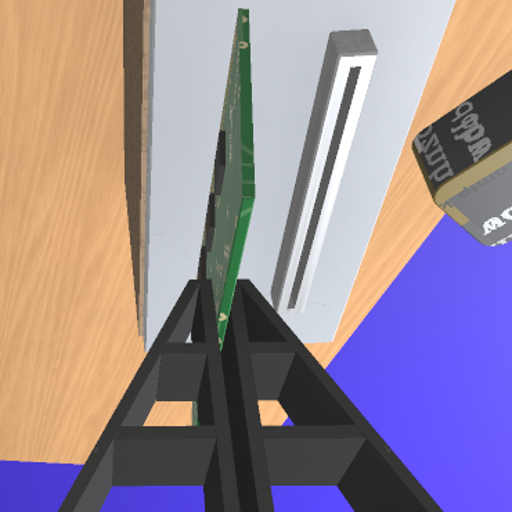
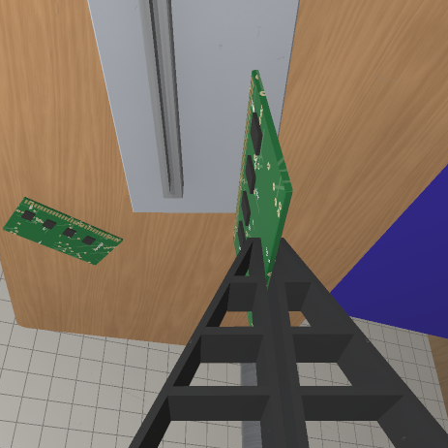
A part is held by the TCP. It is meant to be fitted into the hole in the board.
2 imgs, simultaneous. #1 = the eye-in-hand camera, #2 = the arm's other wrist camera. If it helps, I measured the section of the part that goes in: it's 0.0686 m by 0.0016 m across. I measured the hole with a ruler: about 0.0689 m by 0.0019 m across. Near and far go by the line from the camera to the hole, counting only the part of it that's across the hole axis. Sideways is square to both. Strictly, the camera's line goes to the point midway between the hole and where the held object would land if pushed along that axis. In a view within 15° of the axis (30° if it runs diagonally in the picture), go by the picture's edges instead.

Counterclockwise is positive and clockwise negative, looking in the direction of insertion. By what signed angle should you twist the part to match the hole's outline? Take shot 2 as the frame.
+2°

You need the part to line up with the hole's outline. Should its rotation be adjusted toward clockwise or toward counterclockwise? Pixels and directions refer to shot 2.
It should be adjusted toward counterclockwise.

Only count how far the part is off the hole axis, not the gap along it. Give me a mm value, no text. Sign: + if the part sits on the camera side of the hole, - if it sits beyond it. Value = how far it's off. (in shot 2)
-15.8

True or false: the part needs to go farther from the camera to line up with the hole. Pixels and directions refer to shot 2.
False

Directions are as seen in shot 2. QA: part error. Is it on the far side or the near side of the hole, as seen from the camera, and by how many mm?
Far side, 15.8 mm

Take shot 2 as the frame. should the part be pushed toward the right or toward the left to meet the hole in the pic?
toward the left

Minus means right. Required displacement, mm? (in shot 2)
23.7 mm

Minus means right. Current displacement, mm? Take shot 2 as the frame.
-23.7 mm

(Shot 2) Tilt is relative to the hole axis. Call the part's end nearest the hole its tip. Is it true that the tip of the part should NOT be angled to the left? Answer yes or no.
yes
